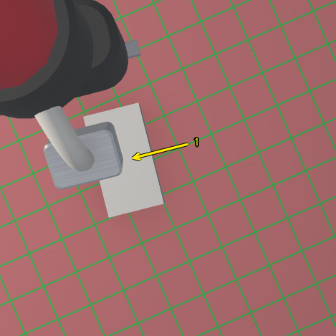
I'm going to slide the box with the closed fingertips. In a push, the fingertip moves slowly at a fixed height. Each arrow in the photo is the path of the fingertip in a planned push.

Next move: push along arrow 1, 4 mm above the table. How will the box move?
It slides along with almost no turn.
